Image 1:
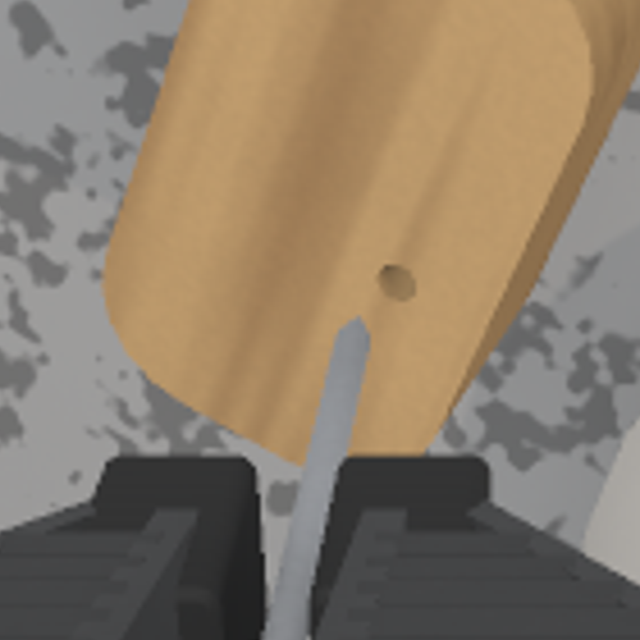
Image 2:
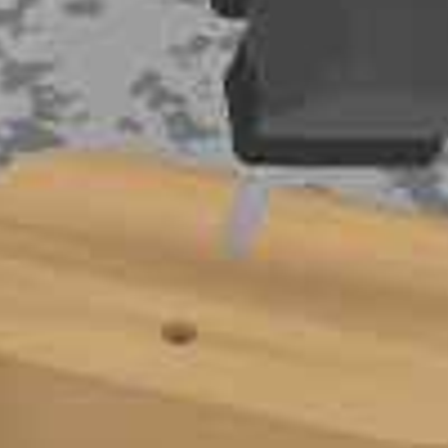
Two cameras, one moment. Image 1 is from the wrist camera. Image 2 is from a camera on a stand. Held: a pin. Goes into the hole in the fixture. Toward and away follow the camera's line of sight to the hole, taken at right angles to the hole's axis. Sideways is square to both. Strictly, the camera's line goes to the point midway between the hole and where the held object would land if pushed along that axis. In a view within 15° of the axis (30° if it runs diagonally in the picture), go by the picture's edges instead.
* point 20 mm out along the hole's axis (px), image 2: (189, 139)
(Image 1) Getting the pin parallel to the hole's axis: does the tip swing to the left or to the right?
right
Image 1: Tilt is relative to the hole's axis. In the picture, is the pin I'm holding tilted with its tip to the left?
Yes
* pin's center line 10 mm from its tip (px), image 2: (256, 191)
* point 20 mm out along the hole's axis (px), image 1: (270, 452)
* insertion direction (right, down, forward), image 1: [0.31, -0.59, 0.75]
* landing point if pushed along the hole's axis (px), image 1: (410, 248)
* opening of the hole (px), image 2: (177, 332)
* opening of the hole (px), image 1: (397, 283)
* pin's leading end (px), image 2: (222, 256)
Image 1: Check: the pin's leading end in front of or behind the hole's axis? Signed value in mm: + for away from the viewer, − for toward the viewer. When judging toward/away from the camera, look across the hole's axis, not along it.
-3.0
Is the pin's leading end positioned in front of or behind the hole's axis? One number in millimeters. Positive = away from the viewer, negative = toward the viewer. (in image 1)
-3.0
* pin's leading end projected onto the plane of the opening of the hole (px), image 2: (216, 339)
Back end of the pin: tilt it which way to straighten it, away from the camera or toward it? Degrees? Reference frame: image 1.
Away from the camera, 18°
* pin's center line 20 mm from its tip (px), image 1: (324, 464)
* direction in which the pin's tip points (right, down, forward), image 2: [-0.16, 0.53, 0.84]
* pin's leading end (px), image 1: (358, 318)
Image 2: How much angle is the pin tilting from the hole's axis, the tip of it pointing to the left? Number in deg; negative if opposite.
12
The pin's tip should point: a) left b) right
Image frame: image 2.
b
